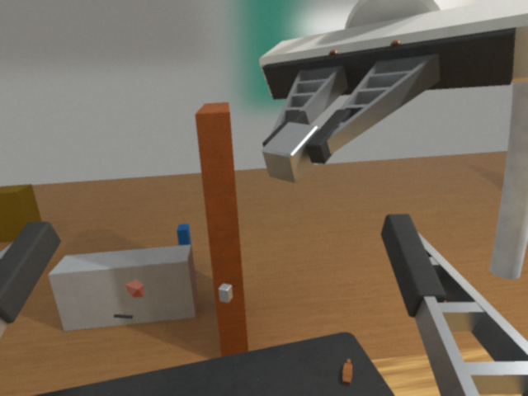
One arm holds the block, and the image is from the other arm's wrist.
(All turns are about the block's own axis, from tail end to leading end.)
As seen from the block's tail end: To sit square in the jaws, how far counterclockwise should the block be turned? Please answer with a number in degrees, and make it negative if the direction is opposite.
-8.0

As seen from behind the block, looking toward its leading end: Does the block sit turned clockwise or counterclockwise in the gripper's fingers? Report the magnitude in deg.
counterclockwise, 8.0 deg

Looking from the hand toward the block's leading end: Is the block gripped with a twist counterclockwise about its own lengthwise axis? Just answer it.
yes

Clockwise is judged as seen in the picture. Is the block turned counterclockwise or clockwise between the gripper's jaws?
clockwise
